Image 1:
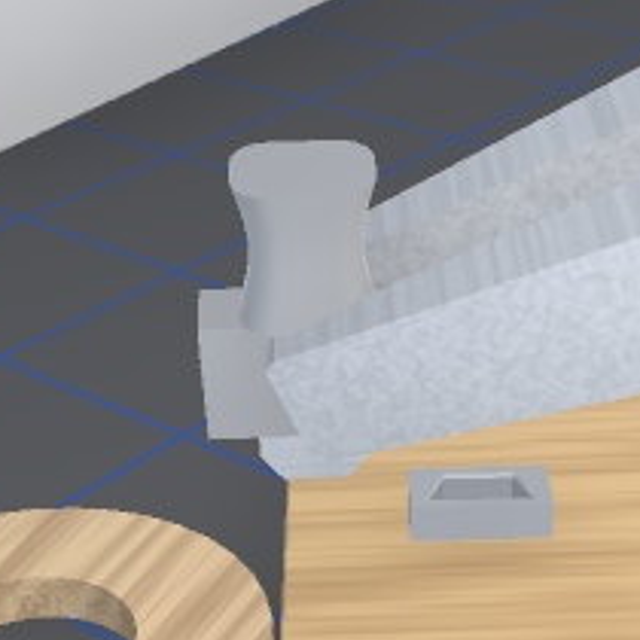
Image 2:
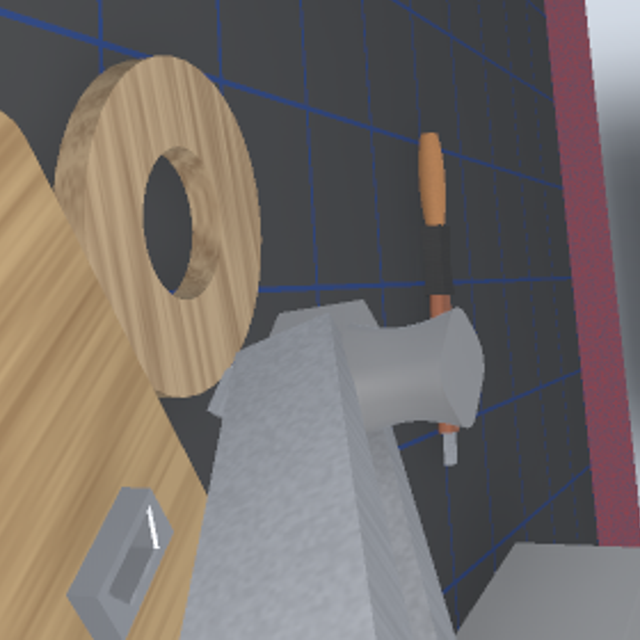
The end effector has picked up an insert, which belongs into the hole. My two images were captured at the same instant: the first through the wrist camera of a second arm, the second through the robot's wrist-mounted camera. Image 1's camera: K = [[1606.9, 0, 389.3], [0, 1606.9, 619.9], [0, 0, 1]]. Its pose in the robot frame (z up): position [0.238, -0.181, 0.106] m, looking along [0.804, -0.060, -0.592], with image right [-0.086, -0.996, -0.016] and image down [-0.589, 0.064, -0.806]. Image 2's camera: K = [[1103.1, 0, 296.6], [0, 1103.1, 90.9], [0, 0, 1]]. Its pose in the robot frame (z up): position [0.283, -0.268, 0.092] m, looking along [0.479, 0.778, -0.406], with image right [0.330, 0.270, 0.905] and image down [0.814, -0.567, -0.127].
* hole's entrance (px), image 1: (479, 486)
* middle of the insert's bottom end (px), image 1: (316, 470)
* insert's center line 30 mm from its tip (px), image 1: (304, 202)
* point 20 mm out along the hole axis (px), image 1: (482, 318)
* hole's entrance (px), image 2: (137, 562)
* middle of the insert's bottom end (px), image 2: (220, 397)
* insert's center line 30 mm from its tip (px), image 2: (436, 369)
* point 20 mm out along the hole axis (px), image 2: (286, 570)
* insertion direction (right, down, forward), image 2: [-0.90, 0.13, 0.41]
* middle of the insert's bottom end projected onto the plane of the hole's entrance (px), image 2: (163, 398)
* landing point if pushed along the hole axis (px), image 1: (320, 539)
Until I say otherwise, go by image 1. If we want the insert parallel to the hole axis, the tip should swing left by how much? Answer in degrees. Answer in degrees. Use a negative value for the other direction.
-1
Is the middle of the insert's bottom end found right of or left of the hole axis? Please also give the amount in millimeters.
left, 17.1 mm
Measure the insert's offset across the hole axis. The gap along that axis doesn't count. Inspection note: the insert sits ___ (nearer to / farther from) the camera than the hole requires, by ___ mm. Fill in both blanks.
Nearer to, 10.1 mm
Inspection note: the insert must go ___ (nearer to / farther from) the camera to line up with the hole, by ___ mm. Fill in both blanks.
Farther from, 10.1 mm
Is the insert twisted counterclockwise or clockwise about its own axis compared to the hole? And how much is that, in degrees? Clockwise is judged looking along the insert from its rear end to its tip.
counterclockwise, 2 degrees
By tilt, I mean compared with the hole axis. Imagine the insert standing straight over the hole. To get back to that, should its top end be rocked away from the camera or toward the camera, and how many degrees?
Away from the camera, 8 degrees.
